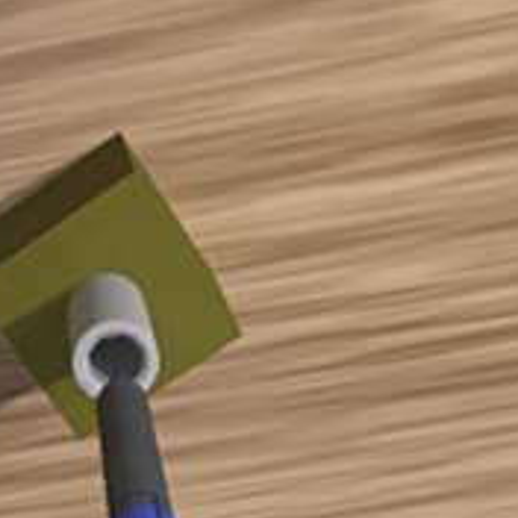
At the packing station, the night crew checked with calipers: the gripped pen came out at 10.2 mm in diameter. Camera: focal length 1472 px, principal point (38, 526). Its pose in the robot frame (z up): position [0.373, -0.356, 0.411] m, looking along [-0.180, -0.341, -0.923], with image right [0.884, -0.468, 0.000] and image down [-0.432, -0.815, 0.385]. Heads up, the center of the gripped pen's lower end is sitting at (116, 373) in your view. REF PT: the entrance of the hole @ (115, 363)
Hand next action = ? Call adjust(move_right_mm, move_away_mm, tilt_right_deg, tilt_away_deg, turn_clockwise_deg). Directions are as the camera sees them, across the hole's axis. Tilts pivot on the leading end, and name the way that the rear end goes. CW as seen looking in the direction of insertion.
adjust(0.1, 0.1, 0, 0, 0)
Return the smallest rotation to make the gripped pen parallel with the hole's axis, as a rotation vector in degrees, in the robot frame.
[0, 0, 0]
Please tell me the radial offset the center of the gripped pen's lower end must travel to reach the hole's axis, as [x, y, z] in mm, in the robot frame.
[0.1, -0.1, 0.0]
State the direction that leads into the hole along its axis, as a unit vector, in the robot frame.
[0.00, 0.00, -1.00]
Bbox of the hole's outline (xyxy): [87, 336, 142, 389]
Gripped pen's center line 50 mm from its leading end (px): (130, 458)
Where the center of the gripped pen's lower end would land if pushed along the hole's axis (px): (114, 362)
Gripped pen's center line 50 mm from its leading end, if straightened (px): (130, 456)
